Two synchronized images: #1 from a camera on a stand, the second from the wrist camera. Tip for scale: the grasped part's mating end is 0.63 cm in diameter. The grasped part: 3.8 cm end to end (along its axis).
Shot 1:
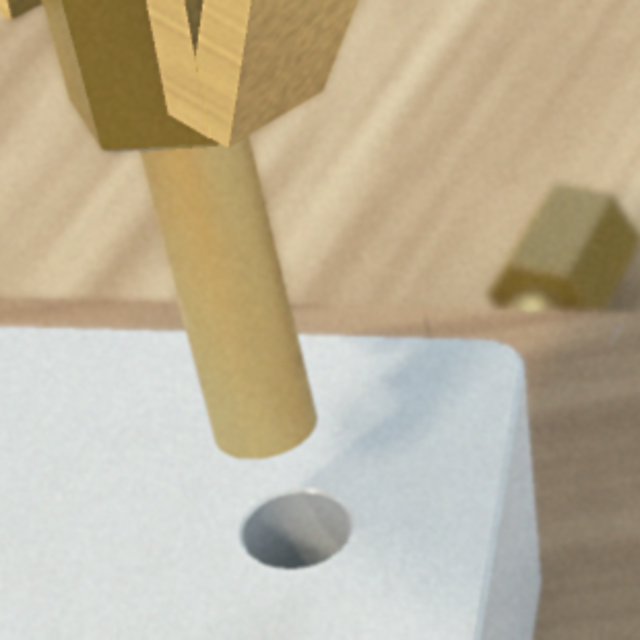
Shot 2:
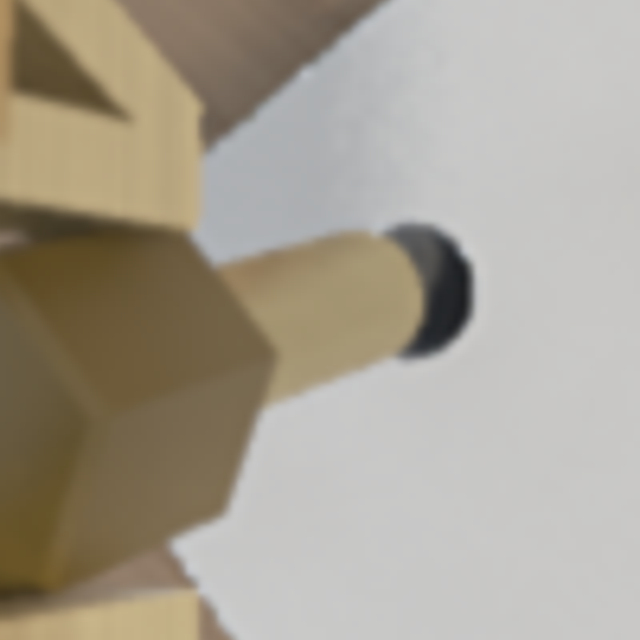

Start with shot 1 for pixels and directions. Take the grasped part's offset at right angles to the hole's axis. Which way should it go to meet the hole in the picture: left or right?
Right

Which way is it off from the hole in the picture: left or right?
Left

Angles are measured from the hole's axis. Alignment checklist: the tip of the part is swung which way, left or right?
right

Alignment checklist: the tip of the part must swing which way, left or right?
left

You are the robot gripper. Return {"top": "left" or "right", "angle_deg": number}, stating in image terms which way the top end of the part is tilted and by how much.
{"top": "left", "angle_deg": 4.8}

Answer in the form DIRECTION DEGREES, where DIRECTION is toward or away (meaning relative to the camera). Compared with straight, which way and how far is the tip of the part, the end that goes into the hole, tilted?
toward 6.7
